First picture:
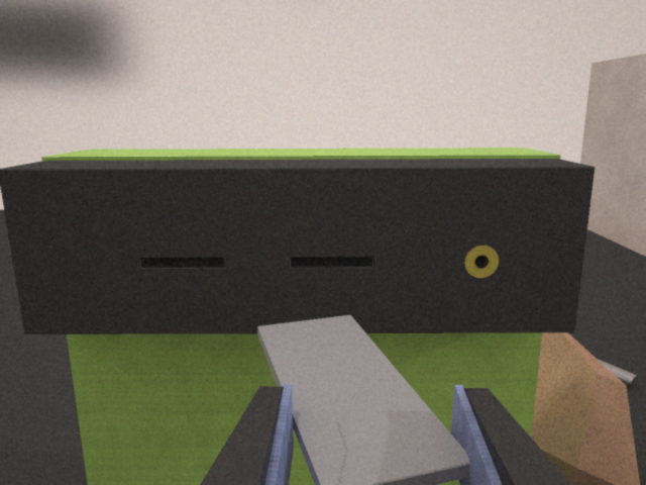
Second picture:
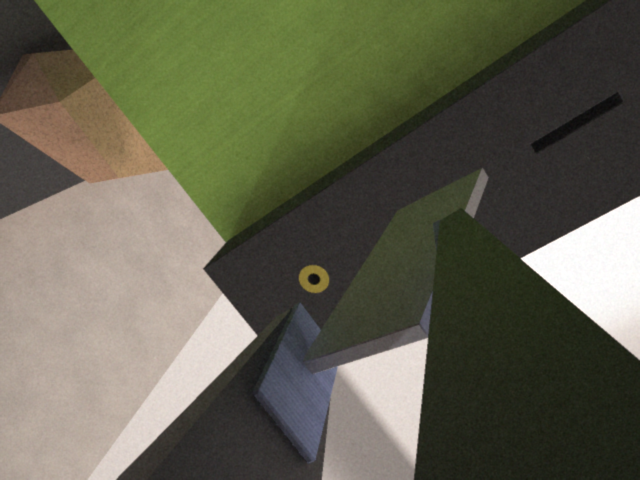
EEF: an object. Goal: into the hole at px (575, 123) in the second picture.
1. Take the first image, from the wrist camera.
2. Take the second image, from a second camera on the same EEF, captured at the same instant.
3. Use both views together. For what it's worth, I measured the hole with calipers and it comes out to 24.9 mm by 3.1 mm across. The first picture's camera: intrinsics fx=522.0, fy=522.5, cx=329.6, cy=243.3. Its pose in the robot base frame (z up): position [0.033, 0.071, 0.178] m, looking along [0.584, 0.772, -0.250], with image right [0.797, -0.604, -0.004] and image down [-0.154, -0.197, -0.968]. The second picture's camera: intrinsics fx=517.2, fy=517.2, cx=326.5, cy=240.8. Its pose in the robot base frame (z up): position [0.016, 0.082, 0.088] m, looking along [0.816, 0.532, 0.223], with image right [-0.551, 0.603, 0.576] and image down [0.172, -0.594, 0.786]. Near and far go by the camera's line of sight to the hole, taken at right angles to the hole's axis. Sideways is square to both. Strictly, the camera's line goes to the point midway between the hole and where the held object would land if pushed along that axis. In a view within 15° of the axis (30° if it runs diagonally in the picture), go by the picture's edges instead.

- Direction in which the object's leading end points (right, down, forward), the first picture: [-0.29, -0.26, 0.92]
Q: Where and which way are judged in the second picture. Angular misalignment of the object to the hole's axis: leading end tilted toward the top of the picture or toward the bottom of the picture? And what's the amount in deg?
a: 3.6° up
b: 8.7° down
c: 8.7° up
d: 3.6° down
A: c
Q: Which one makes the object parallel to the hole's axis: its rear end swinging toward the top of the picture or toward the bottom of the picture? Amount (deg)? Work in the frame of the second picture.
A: 8.7° up
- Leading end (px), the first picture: (305, 325)
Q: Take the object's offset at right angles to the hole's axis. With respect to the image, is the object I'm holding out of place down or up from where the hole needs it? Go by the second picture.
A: down
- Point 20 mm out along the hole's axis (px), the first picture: (161, 284)
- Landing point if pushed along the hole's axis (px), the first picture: (309, 292)
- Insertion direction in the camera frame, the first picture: [0.00, -0.25, 0.97]
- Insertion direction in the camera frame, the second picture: [0.15, -0.37, 0.92]
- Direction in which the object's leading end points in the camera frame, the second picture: [0.39, -0.48, 0.79]
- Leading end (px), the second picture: (440, 194)
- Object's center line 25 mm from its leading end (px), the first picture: (333, 372)
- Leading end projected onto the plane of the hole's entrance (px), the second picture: (436, 170)
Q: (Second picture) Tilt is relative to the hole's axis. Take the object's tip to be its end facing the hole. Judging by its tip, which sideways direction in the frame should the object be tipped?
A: Left
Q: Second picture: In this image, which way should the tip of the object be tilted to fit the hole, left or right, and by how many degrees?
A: Left, 14.4 degrees
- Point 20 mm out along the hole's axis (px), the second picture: (600, 136)
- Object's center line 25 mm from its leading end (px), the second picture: (415, 242)
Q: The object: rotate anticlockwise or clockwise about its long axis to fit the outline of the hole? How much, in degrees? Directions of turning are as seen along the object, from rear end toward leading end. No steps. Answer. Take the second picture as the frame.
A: 0.0°
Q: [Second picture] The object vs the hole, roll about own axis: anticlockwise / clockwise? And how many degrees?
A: 0.0°
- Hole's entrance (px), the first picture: (182, 262)
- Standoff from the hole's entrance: 25 mm
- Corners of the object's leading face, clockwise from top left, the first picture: (257, 326), (350, 314), (350, 324), (257, 336)
